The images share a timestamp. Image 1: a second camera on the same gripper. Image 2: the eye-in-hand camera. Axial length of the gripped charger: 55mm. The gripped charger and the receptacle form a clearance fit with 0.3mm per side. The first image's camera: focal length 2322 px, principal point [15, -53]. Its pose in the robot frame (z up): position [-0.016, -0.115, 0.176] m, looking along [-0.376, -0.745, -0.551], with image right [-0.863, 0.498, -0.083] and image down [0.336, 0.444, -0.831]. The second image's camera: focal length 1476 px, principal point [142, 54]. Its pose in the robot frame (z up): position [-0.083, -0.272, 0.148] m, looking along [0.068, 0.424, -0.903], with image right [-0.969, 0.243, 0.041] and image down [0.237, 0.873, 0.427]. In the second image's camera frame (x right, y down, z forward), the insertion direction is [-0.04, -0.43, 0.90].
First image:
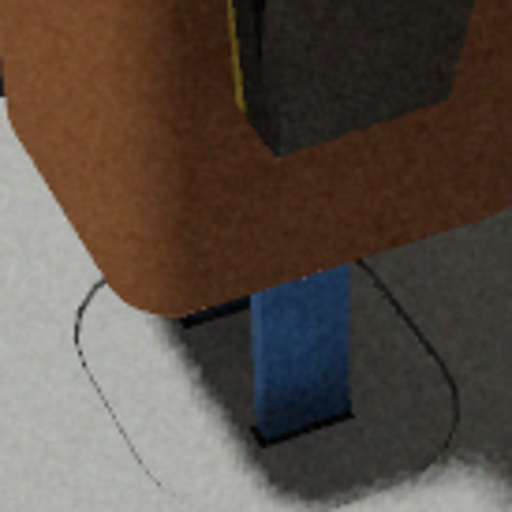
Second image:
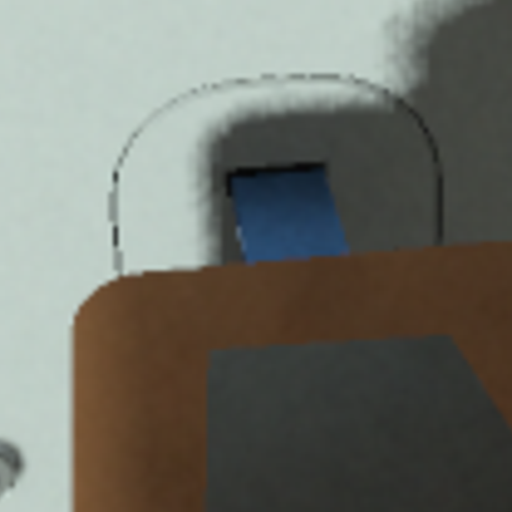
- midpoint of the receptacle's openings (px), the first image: [261, 362]
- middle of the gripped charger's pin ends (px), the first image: [262, 361]
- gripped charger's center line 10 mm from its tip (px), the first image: [258, 252]
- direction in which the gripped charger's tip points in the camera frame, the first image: [0.08, 0.83, 0.55]
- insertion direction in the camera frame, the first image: [0.08, 0.83, 0.55]
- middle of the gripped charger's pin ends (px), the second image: [280, 259]
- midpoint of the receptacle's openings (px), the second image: [279, 257]
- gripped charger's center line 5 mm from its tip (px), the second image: [290, 301]
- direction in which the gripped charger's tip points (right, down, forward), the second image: [-0.04, -0.43, 0.90]
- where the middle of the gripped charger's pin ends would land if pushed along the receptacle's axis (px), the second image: [280, 258]
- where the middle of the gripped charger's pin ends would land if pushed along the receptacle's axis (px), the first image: [262, 362]
